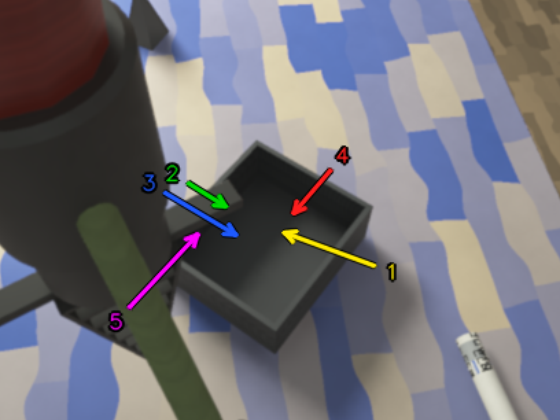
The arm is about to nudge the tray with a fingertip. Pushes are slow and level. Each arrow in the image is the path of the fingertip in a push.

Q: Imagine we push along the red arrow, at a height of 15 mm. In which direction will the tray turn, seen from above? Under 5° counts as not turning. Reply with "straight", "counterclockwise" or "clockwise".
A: straight
